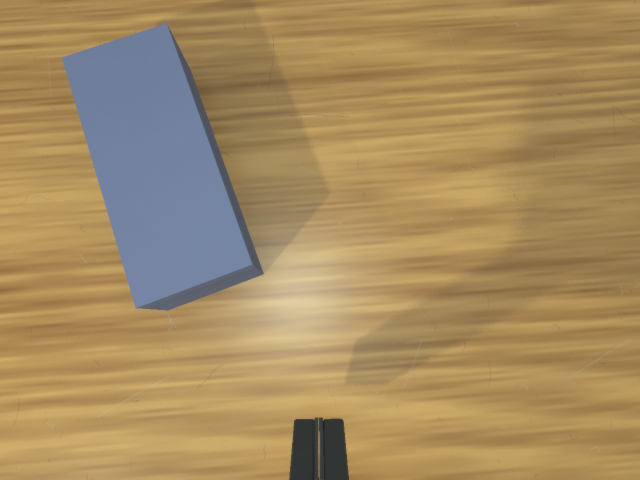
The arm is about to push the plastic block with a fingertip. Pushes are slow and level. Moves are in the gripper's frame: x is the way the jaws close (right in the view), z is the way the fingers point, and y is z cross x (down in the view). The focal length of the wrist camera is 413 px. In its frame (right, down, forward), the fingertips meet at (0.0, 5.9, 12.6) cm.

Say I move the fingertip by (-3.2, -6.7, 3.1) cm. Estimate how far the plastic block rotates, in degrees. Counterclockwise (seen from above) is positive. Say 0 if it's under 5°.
8

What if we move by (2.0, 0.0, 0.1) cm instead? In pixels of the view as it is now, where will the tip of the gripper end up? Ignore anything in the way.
(384, 432)

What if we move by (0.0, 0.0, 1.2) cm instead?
(318, 408)

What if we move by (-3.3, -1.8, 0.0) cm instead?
(205, 381)
